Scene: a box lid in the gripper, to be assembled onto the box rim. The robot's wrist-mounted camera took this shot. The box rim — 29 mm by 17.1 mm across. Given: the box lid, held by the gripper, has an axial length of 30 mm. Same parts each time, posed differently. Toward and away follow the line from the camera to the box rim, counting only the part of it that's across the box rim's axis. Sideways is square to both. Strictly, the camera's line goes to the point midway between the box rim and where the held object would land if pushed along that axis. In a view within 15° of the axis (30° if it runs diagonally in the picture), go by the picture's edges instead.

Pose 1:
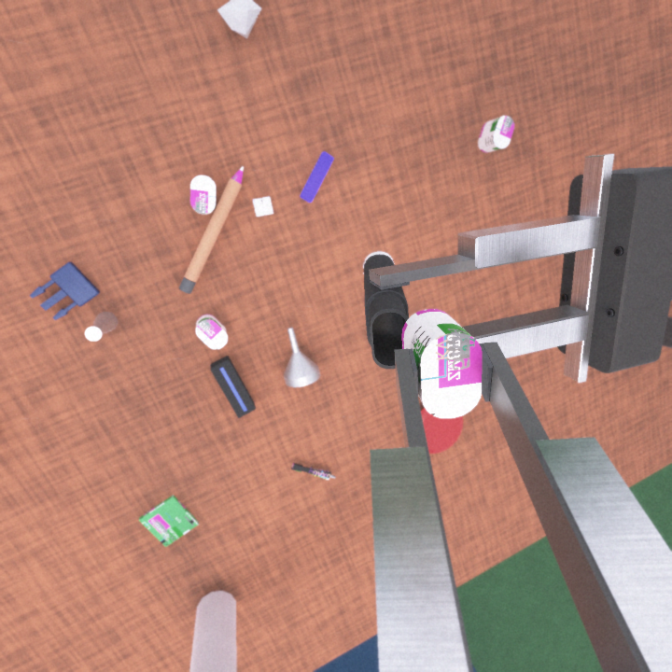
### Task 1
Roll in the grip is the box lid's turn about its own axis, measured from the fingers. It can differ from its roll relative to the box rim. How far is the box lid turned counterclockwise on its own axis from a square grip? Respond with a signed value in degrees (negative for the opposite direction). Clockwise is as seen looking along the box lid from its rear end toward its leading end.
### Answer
0

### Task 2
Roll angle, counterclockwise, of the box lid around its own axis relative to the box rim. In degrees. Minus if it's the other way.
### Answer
0

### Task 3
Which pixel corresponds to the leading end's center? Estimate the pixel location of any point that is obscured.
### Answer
(428, 347)

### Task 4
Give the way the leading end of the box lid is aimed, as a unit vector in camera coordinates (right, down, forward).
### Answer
[-0.09, -0.35, 0.93]

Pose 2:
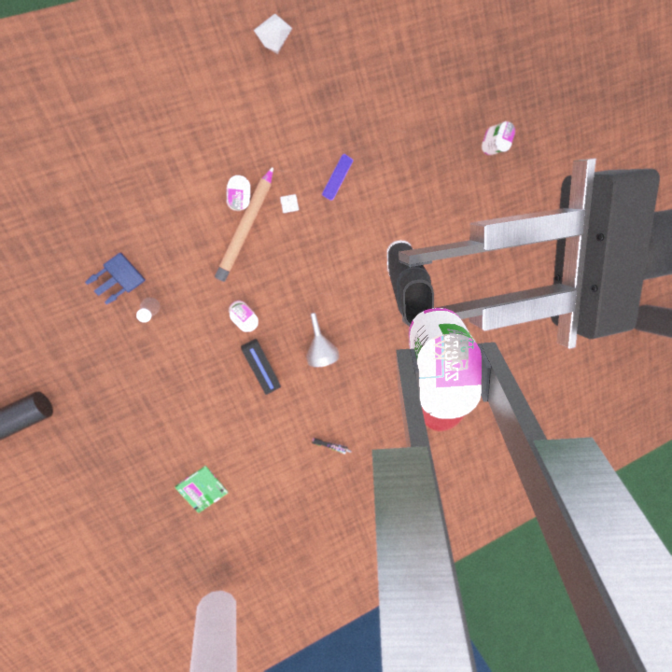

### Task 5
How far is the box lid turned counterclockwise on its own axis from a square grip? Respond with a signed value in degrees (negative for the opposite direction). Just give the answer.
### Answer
0

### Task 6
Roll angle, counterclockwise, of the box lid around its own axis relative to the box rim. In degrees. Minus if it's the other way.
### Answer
0

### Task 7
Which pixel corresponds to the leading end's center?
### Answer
(436, 346)

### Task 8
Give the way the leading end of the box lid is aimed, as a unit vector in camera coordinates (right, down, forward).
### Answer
[0.06, -0.37, 0.93]

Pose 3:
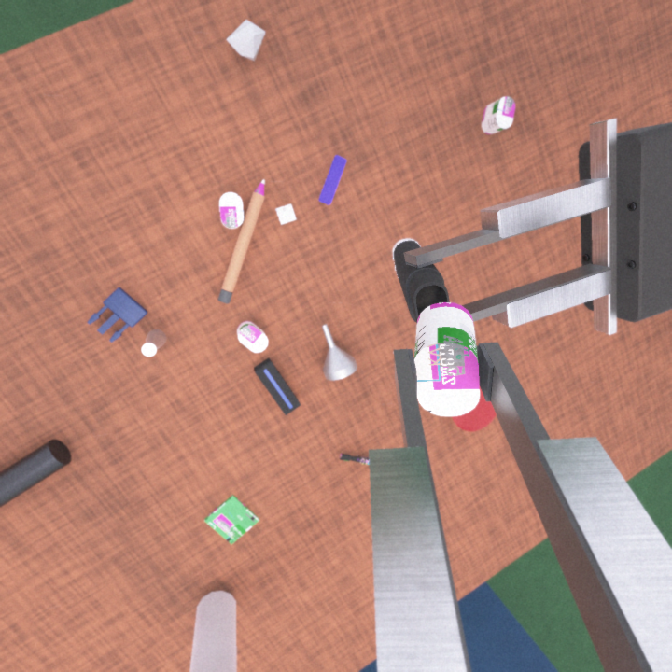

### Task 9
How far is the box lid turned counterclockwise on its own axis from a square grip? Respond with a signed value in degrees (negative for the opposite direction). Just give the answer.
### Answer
+5

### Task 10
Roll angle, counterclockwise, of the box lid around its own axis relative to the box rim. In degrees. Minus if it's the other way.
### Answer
-3

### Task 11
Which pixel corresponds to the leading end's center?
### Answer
(445, 337)

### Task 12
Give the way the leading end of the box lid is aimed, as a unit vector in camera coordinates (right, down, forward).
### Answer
[0.20, -0.55, 0.81]

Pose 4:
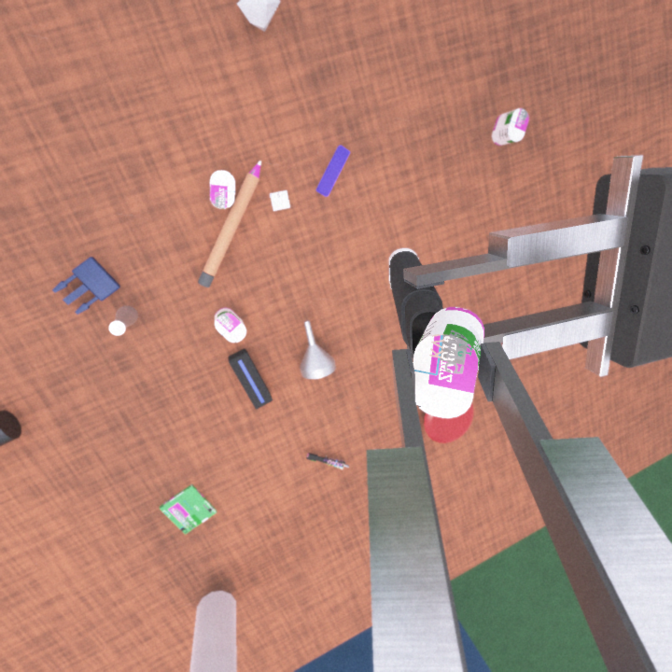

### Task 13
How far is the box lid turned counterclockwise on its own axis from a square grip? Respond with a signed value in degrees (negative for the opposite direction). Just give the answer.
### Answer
-8

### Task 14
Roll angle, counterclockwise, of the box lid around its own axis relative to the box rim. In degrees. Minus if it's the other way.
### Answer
-7

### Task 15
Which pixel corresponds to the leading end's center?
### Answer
(453, 345)

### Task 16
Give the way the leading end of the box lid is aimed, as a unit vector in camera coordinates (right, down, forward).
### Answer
[0.37, -0.39, 0.84]

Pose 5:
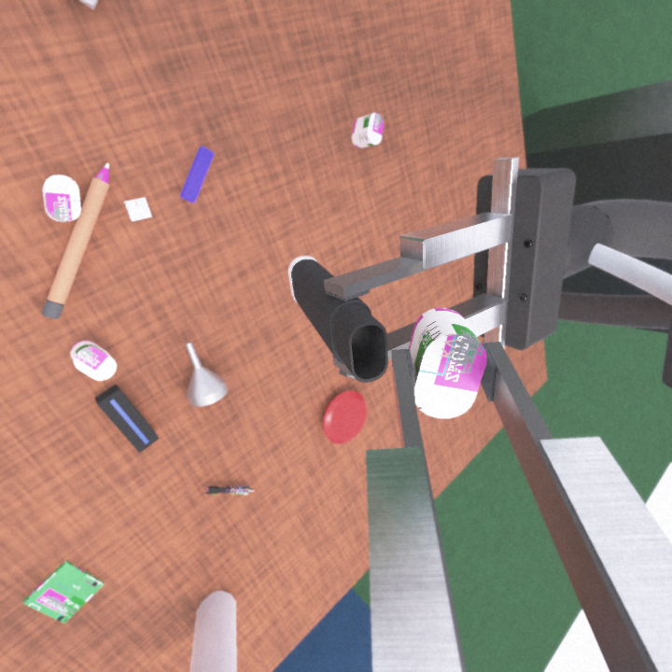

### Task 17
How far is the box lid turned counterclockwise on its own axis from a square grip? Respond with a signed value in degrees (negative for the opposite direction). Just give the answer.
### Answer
-16

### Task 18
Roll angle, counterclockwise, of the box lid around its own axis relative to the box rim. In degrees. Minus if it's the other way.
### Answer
-16

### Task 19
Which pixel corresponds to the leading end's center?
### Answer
(436, 346)

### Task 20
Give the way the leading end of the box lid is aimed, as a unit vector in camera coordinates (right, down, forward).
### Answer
[0.06, -0.37, 0.93]

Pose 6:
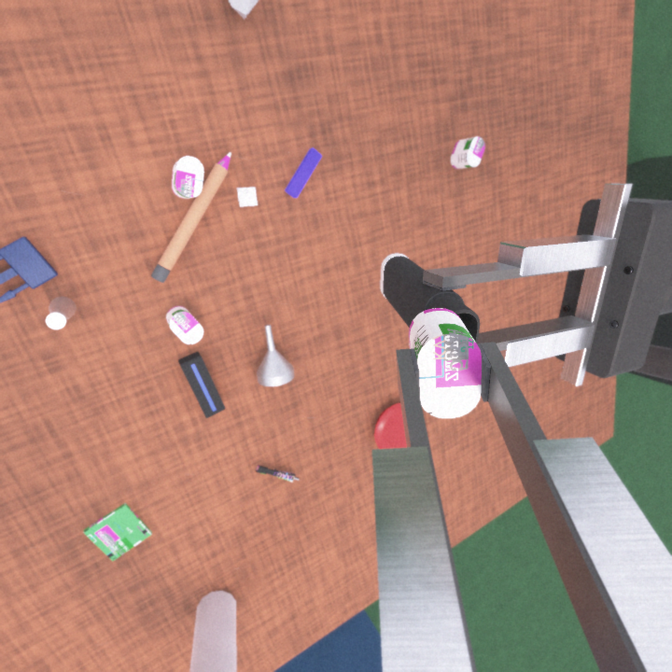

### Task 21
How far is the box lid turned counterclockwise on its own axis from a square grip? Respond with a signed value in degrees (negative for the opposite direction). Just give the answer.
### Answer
0

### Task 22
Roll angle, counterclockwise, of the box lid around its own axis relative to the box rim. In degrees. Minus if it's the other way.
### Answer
+6

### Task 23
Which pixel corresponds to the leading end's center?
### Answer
(436, 346)

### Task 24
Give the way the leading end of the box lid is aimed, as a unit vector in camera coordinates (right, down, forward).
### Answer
[0.06, -0.37, 0.93]

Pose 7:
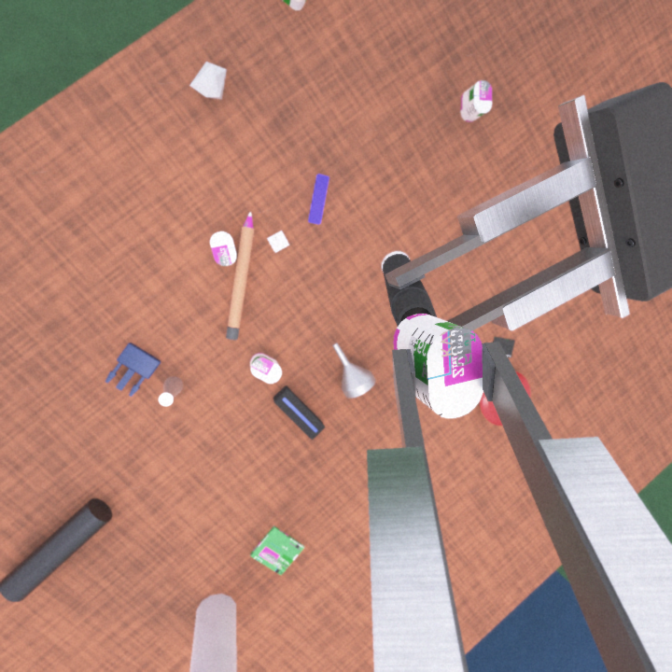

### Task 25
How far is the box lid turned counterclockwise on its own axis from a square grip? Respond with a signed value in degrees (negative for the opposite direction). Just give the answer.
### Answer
+1

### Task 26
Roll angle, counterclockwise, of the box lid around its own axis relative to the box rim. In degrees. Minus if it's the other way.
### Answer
-18

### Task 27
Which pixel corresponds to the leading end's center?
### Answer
(418, 353)

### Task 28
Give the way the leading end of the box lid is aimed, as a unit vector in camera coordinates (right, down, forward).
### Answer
[-0.28, -0.22, 0.93]

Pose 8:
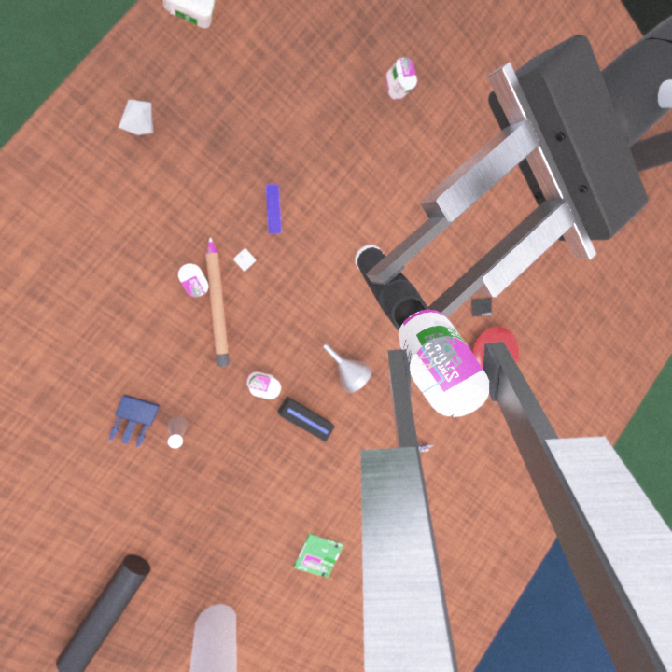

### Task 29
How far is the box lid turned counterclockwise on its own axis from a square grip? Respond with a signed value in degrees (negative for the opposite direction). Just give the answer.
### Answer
+29

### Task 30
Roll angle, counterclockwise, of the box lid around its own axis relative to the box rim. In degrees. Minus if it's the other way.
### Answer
-1

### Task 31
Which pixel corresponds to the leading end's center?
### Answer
(432, 345)

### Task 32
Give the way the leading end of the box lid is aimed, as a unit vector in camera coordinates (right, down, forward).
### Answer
[-0.01, -0.38, 0.92]
